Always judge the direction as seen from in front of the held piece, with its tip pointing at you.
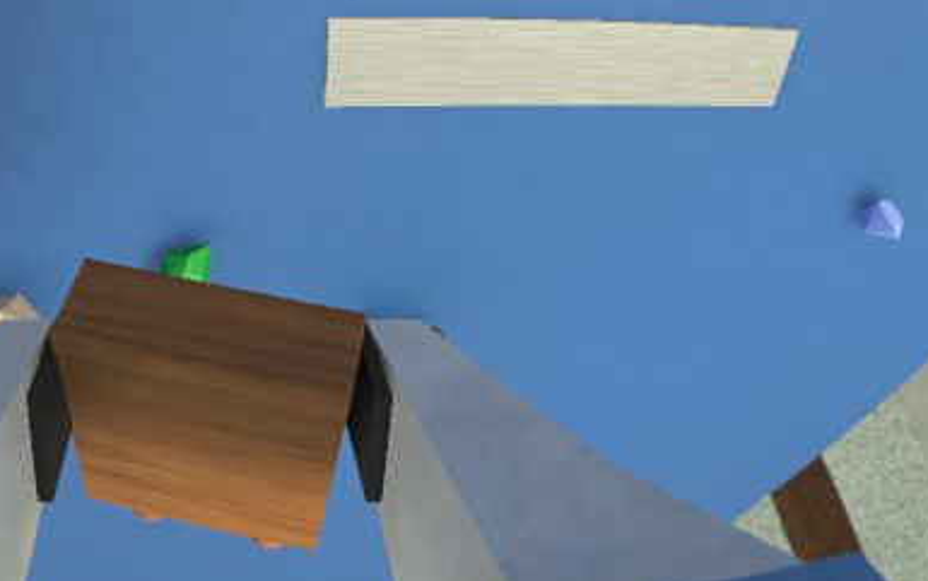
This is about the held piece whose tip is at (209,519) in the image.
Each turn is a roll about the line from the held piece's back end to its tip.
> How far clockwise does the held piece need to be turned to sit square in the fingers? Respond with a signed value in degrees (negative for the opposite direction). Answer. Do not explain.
15
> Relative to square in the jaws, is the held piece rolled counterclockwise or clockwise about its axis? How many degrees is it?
Counterclockwise, 15°
